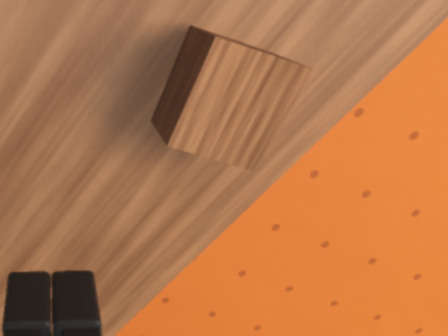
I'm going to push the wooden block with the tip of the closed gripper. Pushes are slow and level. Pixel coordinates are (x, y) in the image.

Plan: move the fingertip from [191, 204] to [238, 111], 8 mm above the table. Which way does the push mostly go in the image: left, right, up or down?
up

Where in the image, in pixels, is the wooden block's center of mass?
[222, 98]

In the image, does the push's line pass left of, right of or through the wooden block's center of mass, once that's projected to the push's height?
Right of it

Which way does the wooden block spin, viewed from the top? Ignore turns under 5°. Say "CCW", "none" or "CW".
CCW
